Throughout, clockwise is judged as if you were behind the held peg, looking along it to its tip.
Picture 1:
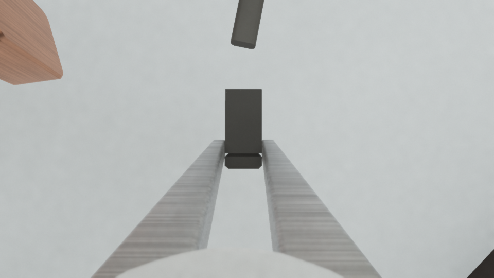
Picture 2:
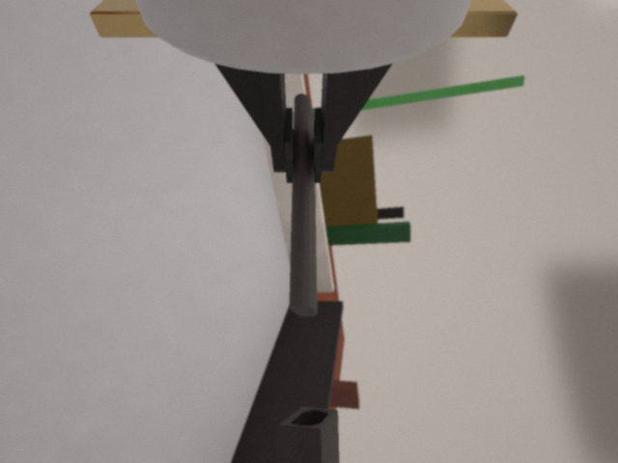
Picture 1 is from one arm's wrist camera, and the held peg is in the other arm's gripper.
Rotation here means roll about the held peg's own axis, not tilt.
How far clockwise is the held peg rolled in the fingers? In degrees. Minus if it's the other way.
15
